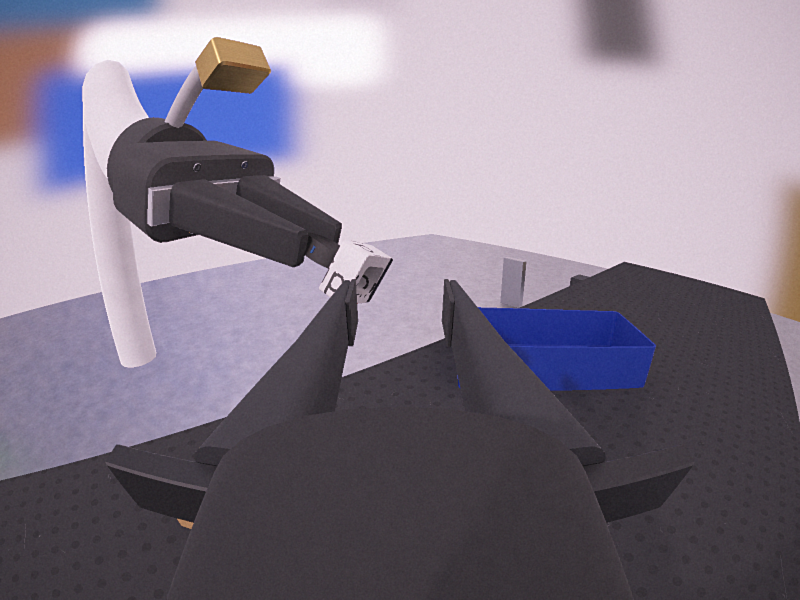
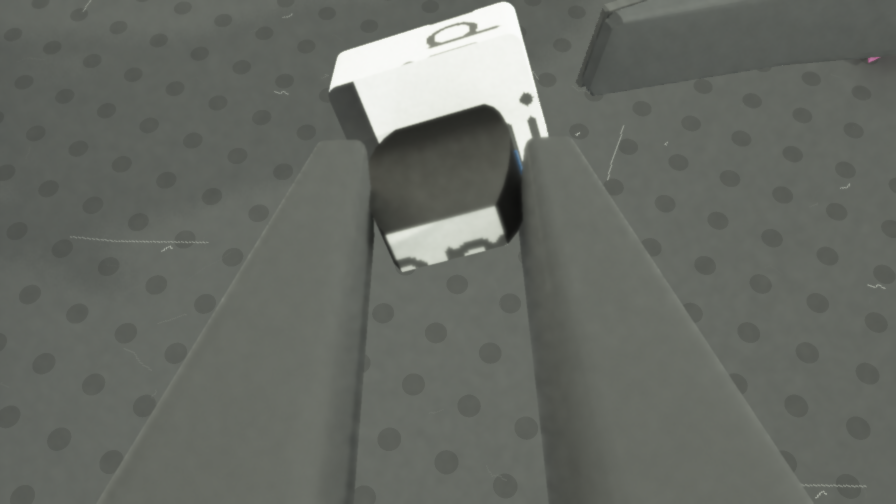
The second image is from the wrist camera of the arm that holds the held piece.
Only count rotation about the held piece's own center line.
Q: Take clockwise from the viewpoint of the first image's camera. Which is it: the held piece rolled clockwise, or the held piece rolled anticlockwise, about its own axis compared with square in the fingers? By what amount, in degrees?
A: Clockwise, 17 deg
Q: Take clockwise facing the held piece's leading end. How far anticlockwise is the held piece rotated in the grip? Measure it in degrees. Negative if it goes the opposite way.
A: -17
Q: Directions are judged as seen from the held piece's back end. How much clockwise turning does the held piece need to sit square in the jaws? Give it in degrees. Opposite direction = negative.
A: 17
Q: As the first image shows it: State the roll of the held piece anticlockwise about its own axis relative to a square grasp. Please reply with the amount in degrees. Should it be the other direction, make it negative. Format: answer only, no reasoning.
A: -17
